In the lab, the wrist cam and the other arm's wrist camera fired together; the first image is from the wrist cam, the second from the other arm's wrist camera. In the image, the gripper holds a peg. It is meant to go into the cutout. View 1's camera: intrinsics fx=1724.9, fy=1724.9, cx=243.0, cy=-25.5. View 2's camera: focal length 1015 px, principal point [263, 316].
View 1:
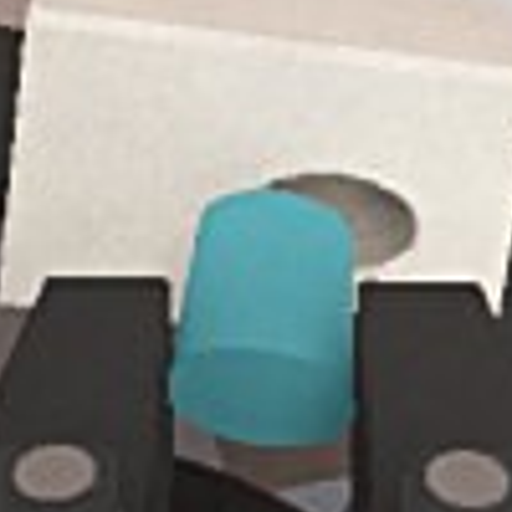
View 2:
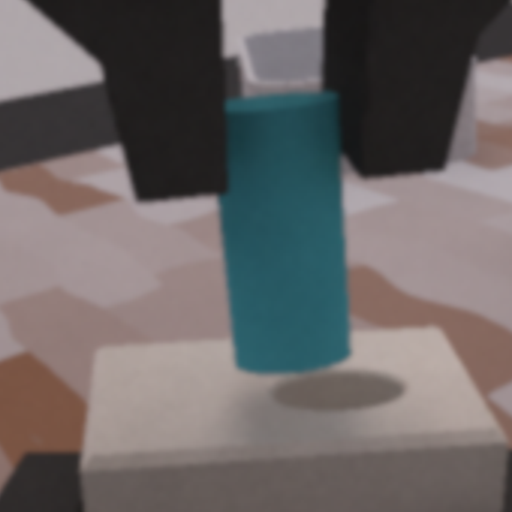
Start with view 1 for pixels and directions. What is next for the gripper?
Tilt the peg's rear end 3.4° right, pivoting on its leading end. Shift the peg 4.7 mm right and 1.6 mm farther from the camera. Then push it straight in.
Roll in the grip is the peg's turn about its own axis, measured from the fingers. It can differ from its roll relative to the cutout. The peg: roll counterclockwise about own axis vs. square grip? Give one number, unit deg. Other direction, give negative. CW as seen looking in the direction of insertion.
-8.3
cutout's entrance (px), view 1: [332, 224]
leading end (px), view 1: [276, 230]
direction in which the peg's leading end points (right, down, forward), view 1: [0.06, -0.25, 0.97]
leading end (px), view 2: [293, 358]
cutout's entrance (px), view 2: [338, 388]
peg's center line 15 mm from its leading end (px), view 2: [283, 230]
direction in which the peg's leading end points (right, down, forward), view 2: [0.08, 0.91, 0.41]
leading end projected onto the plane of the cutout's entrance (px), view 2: [293, 389]
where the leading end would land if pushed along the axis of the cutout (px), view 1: [275, 212]
